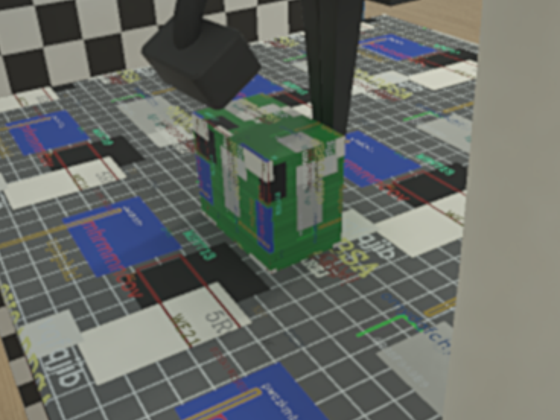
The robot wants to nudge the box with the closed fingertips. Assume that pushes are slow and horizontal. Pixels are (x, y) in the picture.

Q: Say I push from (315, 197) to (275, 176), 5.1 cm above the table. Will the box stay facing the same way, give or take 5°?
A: No
